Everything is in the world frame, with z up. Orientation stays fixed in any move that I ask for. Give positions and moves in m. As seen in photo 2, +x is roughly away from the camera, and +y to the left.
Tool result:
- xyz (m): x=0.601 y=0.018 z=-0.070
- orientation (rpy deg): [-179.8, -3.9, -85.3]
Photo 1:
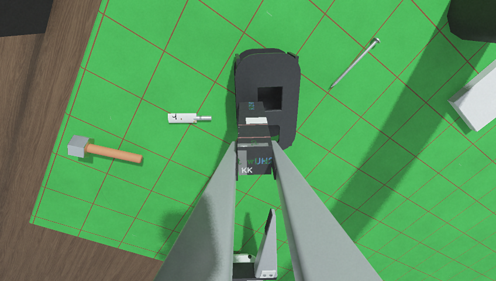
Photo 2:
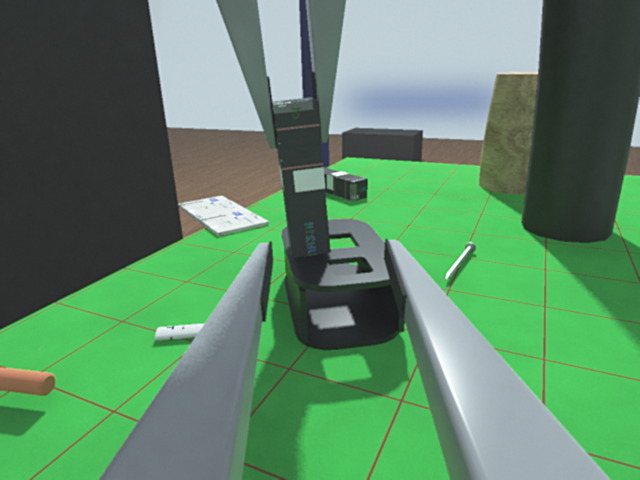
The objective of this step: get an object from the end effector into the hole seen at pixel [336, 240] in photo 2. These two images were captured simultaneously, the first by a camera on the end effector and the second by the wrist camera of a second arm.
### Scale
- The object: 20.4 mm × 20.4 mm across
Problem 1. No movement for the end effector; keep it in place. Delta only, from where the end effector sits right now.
x=0.000 y=0.000 z=0.000

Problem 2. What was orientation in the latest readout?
[-179.8, -3.9, -85.3]
